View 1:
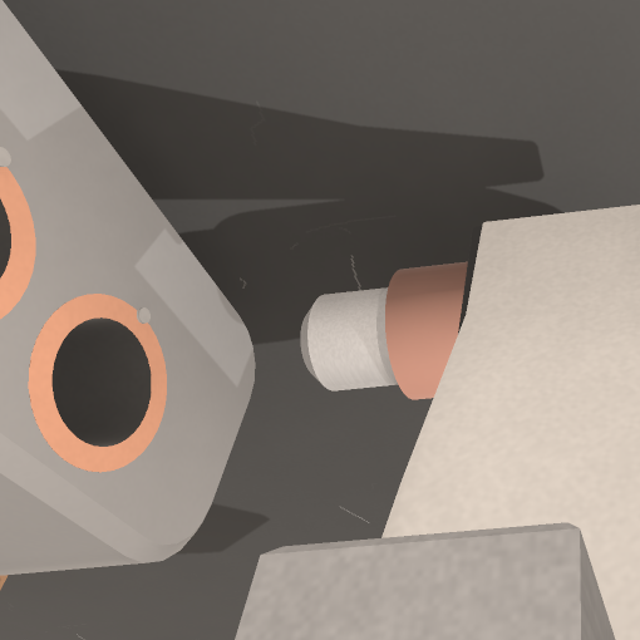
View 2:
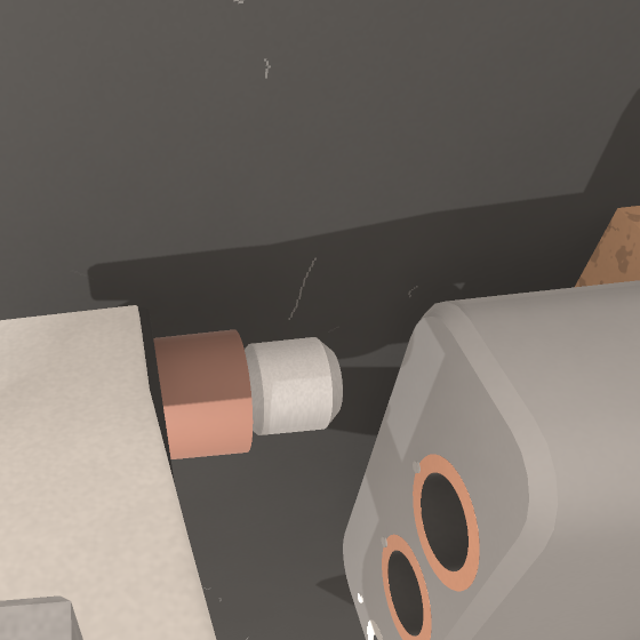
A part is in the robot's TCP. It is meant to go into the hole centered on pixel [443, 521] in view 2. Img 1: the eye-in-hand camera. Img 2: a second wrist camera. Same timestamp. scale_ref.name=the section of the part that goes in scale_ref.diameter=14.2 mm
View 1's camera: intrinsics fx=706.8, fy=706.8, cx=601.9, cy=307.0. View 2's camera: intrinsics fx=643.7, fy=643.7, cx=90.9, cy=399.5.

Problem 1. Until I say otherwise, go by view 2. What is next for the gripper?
Move the part 22.7 mm toward the bottom of the picture and 3.2 mm further from the camera. Then guide it straight in.
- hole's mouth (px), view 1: (106, 381)
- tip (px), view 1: (317, 343)
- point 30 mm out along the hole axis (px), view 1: (356, 355)
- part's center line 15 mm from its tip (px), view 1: (416, 333)
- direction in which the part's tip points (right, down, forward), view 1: [-0.99, 0.10, 0.06]
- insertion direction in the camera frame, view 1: [-0.99, 0.10, 0.06]
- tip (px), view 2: (331, 381)
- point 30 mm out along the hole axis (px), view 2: (244, 538)
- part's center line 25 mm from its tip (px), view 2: (168, 398)
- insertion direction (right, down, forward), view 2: [0.99, -0.10, -0.07]
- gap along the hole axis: 14.5 mm
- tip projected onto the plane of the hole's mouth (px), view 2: (428, 371)
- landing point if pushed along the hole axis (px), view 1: (222, 353)
